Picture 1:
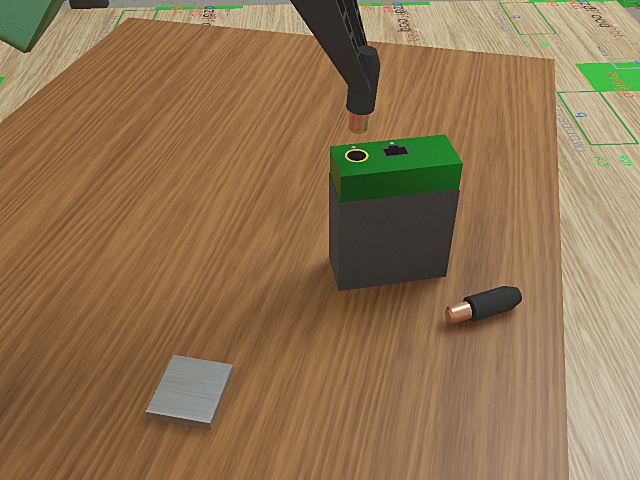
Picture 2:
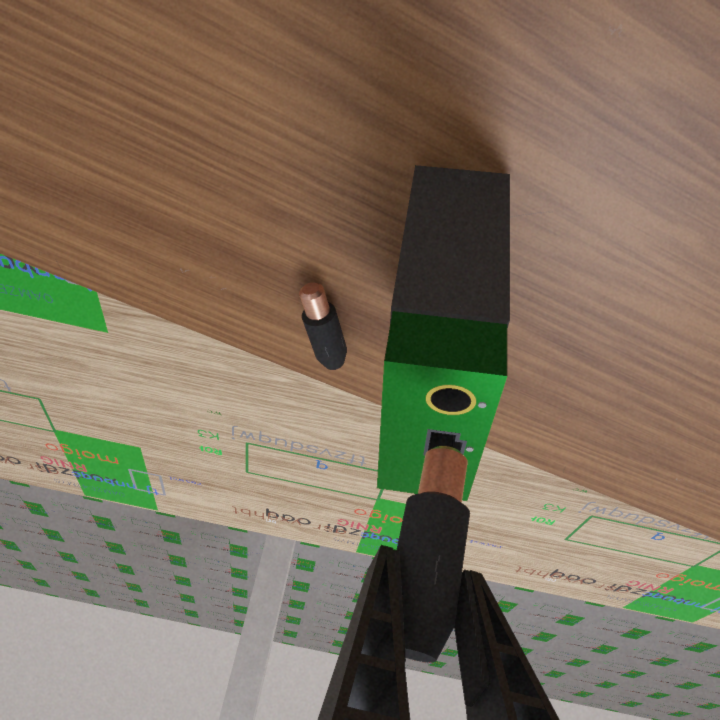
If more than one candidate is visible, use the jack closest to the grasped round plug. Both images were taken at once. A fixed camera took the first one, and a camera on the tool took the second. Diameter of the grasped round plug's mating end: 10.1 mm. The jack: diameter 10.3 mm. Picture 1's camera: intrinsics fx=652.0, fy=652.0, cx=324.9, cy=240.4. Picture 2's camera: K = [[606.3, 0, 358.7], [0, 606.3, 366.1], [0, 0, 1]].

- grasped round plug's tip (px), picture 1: (357, 130)
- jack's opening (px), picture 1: (356, 155)
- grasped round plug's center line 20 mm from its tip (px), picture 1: (361, 96)
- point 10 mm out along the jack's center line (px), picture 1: (357, 139)
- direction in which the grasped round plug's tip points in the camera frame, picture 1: [-0.07, 0.71, 0.70]
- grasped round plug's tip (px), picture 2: (447, 453)
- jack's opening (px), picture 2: (450, 400)
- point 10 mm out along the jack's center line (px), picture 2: (448, 433)
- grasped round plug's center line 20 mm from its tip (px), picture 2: (433, 533)
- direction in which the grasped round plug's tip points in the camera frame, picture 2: [0.23, -0.80, 0.56]
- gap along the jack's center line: 15.7 mm
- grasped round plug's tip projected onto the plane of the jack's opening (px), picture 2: (451, 400)
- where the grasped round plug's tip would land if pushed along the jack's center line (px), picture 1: (356, 155)
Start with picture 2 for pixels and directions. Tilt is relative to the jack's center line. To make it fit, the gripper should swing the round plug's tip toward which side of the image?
Left
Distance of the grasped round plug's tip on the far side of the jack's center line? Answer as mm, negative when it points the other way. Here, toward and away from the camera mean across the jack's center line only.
0.0
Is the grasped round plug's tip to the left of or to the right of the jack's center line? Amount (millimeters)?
0.1 mm right
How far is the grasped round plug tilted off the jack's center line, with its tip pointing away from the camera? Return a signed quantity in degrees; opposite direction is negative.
-3
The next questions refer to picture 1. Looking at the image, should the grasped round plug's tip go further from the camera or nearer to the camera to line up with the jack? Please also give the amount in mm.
0.1 mm nearer
